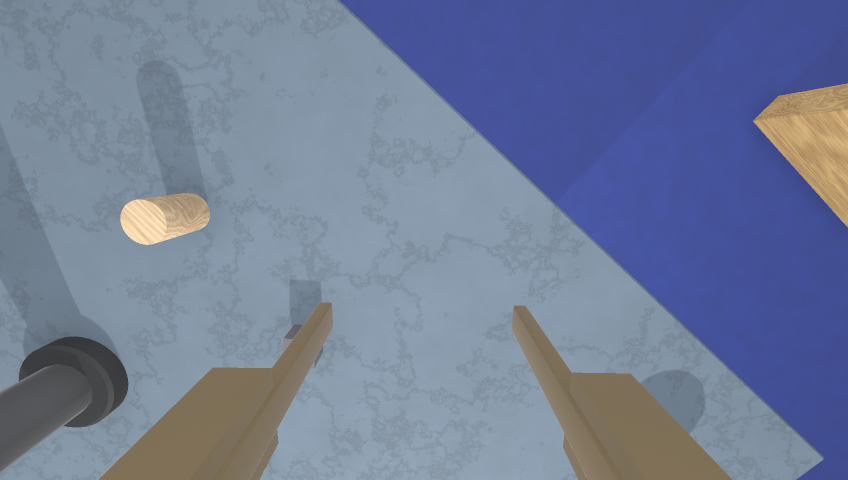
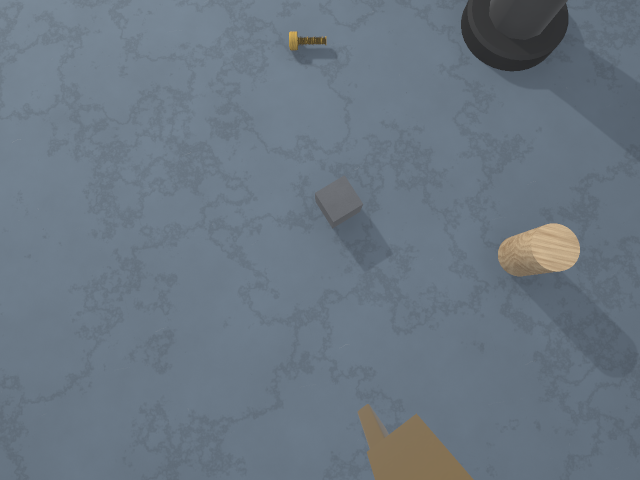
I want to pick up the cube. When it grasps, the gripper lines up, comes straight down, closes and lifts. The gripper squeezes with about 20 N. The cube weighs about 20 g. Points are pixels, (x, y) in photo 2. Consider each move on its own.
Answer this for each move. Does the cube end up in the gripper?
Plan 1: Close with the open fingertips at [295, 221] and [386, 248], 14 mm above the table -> No.
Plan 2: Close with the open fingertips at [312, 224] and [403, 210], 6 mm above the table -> No.
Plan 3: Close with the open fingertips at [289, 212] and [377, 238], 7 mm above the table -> No.
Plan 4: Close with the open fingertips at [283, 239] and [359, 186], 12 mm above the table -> Yes.
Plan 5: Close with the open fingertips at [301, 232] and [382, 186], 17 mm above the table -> Yes.
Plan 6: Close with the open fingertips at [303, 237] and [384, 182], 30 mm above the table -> No.
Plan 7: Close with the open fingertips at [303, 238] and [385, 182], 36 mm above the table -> No.
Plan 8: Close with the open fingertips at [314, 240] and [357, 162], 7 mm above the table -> Yes.
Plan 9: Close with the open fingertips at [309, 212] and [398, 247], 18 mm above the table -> No.
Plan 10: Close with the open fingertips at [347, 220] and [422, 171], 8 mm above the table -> No.
